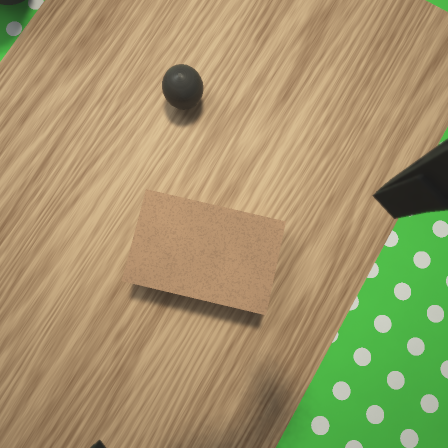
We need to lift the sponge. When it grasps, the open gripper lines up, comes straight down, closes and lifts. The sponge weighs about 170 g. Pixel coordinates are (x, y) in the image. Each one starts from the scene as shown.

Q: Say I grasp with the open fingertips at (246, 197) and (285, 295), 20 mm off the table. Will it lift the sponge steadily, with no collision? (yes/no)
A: no

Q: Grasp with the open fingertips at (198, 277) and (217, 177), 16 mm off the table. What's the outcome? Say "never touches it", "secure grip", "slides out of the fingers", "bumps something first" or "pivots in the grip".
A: bumps something first

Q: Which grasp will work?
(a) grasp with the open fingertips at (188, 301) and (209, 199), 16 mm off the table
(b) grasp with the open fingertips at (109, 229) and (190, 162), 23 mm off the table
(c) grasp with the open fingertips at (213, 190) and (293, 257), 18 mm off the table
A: (a)
